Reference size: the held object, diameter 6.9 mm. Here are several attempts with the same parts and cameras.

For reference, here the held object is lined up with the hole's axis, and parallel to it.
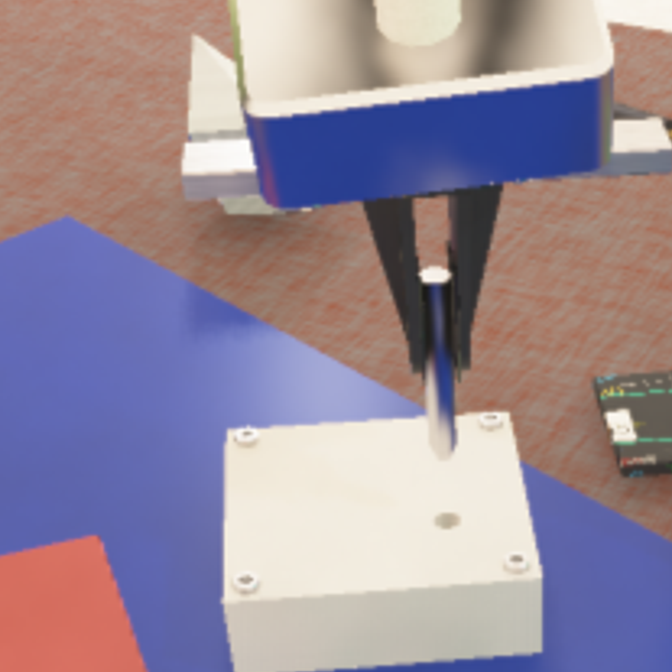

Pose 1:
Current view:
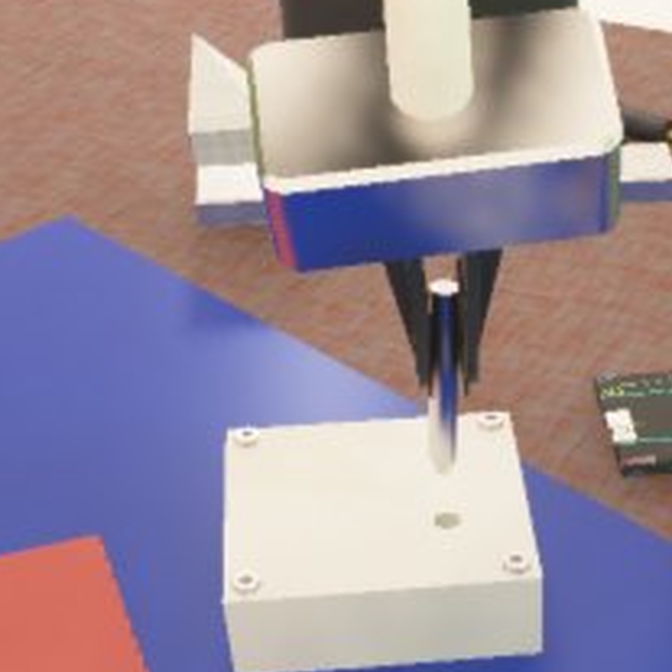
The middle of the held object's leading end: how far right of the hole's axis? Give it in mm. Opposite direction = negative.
-0.3

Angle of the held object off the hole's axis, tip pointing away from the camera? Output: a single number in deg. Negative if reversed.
-4
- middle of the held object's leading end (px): (443, 471)
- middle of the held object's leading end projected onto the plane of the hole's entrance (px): (445, 512)

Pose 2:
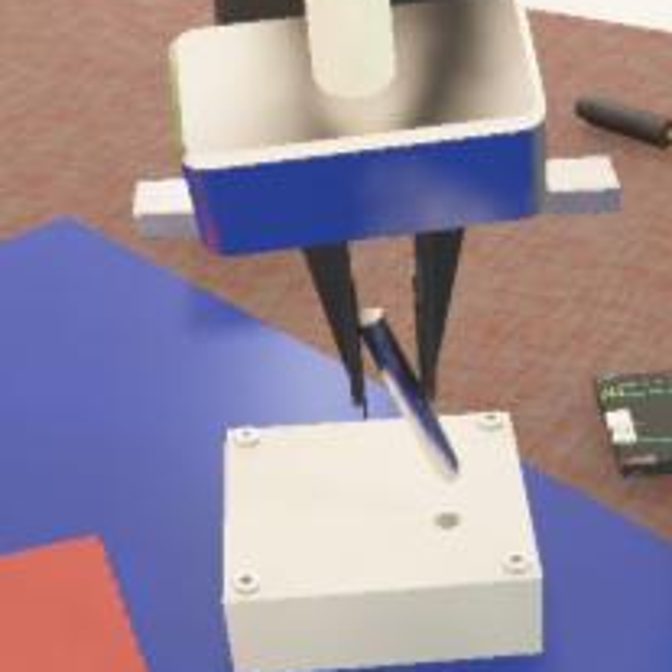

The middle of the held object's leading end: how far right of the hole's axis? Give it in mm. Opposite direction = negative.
1.9

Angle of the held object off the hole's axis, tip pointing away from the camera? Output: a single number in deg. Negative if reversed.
1
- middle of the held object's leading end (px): (452, 478)
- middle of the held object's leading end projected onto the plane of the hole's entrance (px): (454, 517)

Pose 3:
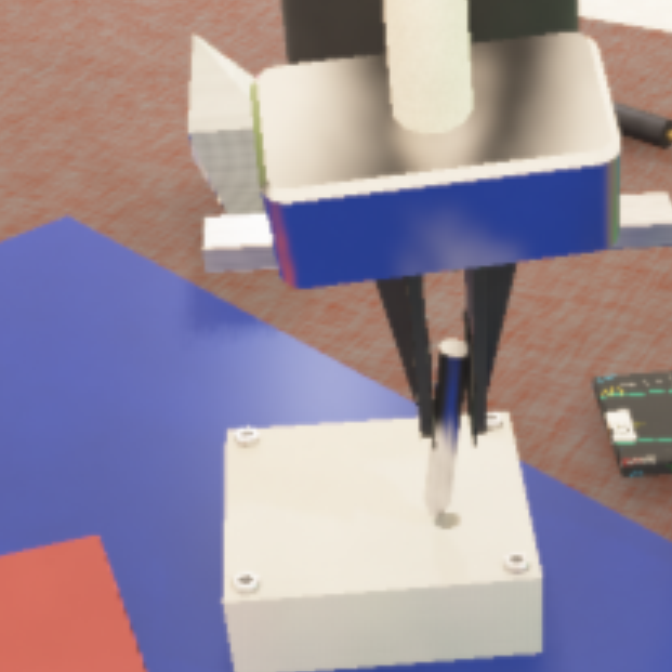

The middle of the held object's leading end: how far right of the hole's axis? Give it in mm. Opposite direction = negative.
-2.7

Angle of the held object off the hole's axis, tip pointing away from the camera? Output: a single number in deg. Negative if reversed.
4
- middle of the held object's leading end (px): (435, 512)
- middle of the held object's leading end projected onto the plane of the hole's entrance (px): (436, 521)

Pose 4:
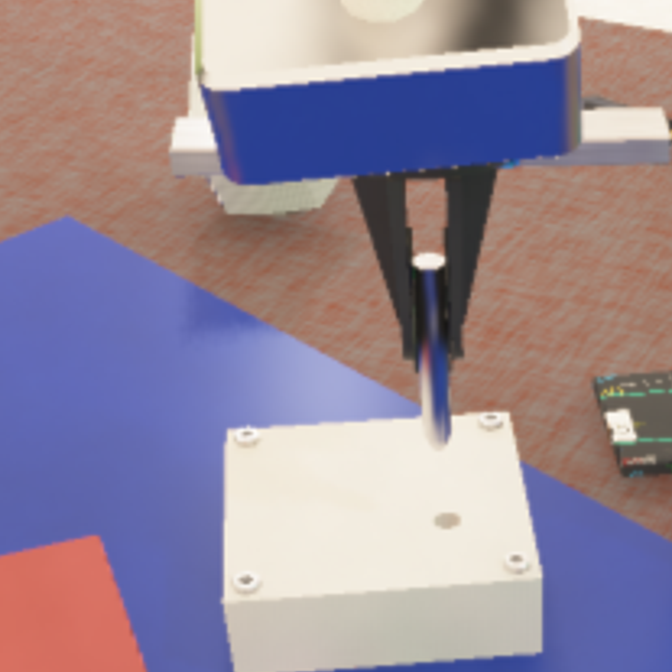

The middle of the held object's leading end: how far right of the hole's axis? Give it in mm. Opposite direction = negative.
-1.1

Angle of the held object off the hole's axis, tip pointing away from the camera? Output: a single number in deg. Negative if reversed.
0
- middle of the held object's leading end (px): (438, 446)
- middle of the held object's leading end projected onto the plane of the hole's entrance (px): (442, 527)

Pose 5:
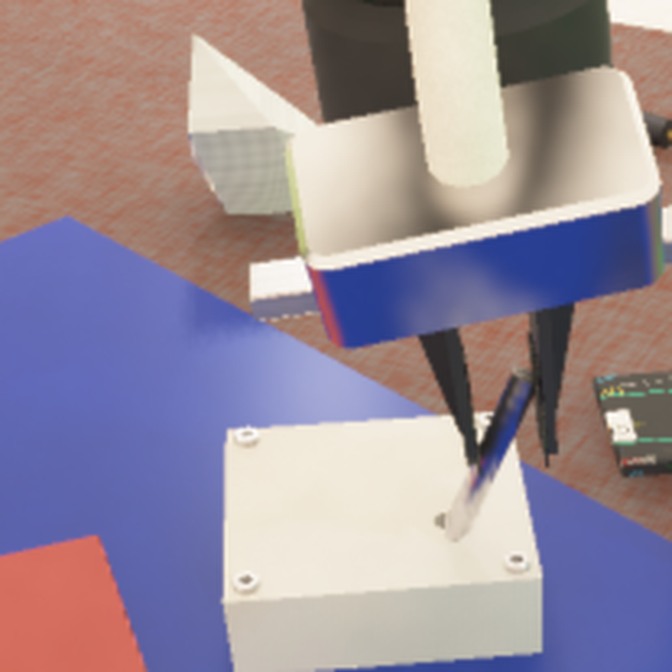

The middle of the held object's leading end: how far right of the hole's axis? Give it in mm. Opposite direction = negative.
0.9

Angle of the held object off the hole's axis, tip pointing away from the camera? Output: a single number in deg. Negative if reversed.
-1
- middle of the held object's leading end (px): (451, 538)
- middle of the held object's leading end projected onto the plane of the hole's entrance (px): (451, 540)

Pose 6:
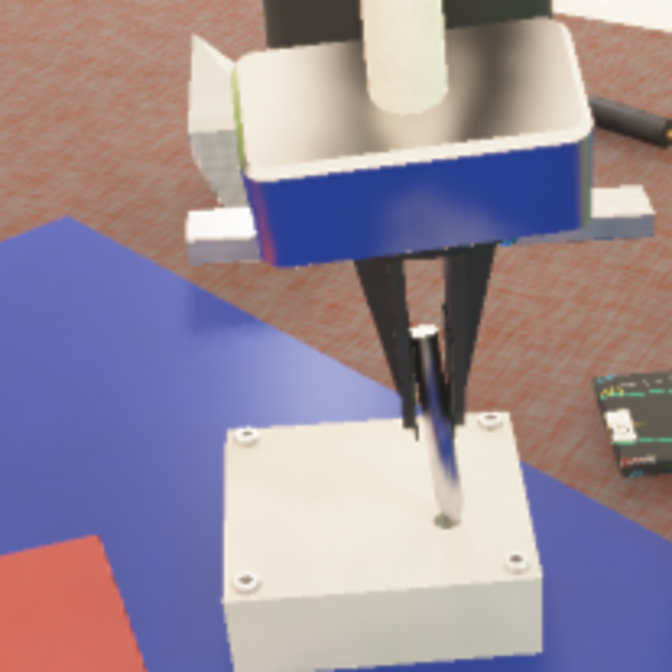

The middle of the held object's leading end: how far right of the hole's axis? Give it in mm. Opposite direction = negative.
1.5

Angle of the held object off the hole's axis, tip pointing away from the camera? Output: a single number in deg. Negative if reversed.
-12
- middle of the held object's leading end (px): (453, 518)
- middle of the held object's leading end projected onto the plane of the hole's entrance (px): (453, 520)

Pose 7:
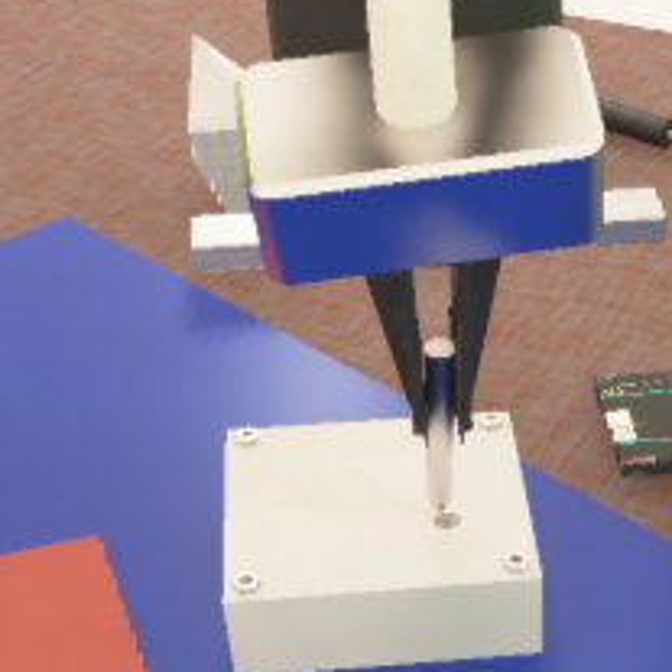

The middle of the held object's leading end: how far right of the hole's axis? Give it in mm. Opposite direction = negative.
-1.8

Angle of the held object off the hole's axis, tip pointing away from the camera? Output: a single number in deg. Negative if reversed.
7
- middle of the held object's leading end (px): (439, 506)
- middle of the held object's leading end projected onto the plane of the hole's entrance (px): (439, 515)
